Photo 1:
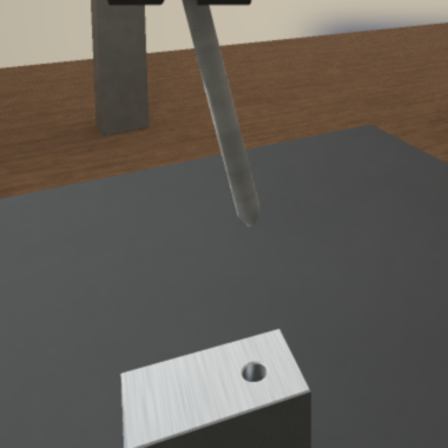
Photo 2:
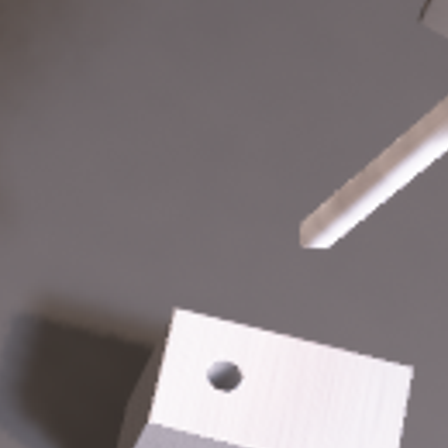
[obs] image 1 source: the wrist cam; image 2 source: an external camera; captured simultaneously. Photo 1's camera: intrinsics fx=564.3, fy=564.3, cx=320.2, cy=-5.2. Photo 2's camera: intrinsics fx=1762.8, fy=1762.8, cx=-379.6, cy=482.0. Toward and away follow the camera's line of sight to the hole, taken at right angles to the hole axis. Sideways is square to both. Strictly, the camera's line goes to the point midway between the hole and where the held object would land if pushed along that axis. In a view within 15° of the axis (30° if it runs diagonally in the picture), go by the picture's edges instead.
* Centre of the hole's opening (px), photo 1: (254, 371)
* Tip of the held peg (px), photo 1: (252, 223)
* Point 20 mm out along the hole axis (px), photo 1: (253, 283)
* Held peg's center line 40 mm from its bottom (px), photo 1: (203, 35)
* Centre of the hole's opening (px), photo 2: (224, 374)
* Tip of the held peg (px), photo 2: (306, 241)
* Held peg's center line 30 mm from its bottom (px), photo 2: (439, 129)
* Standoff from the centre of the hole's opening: 3.49 cm
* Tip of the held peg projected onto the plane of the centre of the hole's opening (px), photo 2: (235, 358)
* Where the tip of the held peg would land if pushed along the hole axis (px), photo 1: (254, 383)
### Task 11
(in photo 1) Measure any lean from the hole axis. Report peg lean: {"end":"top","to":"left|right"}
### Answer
{"end":"top","to":"left"}
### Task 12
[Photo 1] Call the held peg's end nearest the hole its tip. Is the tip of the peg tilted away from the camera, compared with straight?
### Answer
Yes
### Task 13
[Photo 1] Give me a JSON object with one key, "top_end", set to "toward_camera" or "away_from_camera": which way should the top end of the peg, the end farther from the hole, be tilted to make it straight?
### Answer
{"top_end": "away_from_camera"}
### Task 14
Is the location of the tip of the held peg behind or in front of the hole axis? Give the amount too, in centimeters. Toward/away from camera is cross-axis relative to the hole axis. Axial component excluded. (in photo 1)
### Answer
In front, 0.32 cm
